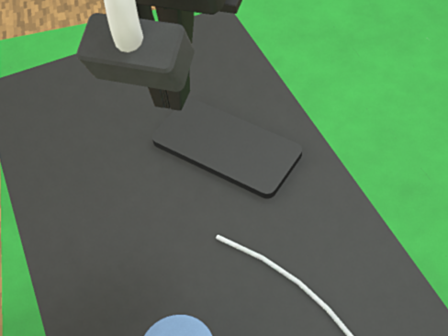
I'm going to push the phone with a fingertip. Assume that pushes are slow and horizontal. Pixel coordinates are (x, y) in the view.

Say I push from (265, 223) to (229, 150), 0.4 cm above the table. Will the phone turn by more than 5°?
Yes.
